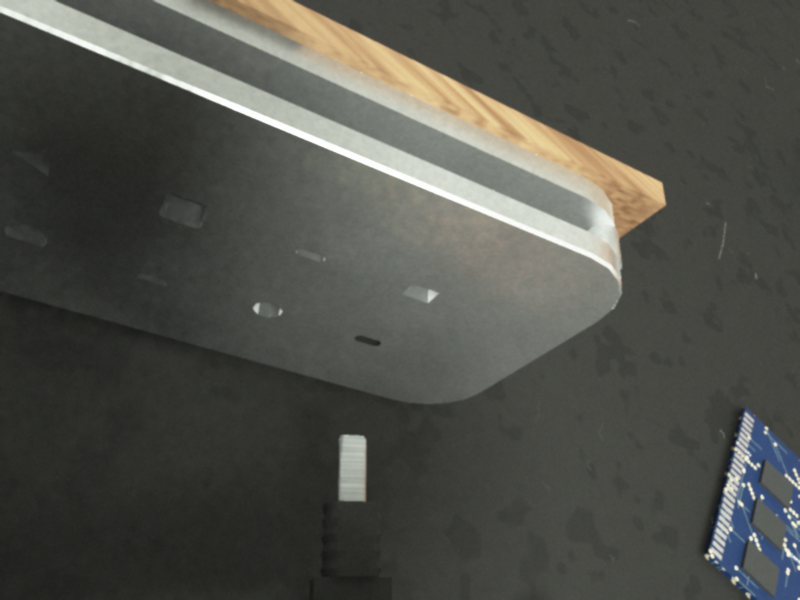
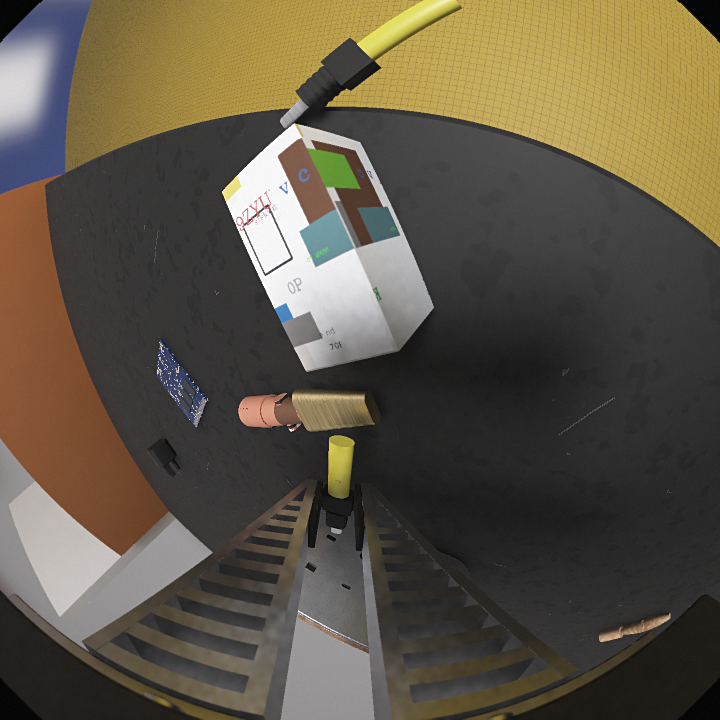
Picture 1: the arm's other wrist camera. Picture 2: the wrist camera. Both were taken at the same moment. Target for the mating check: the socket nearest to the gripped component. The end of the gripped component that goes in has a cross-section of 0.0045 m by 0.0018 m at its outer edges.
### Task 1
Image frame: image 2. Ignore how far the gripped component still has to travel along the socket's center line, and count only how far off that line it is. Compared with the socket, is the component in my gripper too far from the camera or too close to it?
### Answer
It's too close to the camera.
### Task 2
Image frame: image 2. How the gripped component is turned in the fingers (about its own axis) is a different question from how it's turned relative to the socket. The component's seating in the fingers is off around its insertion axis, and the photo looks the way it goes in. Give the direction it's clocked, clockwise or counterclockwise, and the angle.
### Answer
clockwise, 11.8°
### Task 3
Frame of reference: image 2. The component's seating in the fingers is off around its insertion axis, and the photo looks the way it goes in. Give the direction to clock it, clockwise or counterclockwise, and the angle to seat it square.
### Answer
counterclockwise, 11.8°
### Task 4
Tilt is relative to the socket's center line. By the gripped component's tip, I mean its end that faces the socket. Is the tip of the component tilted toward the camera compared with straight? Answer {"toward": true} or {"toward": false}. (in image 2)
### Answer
{"toward": true}
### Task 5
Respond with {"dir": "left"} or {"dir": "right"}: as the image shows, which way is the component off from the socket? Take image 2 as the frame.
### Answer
{"dir": "right"}
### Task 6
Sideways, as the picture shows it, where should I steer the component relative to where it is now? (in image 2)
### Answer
Further left
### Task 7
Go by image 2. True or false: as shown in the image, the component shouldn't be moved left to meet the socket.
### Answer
False
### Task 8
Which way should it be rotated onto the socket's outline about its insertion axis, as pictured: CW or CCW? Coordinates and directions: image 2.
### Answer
CW
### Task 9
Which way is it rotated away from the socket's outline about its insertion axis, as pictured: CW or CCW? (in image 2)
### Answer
CCW
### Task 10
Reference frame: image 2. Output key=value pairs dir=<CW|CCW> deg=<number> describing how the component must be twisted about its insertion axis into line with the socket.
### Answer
dir=CW deg=15.0
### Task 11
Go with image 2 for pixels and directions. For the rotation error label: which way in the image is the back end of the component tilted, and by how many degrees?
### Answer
Left, 5.4°
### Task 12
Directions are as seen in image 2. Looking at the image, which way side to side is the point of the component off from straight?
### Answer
Right
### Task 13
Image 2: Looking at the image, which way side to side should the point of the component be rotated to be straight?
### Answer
Left
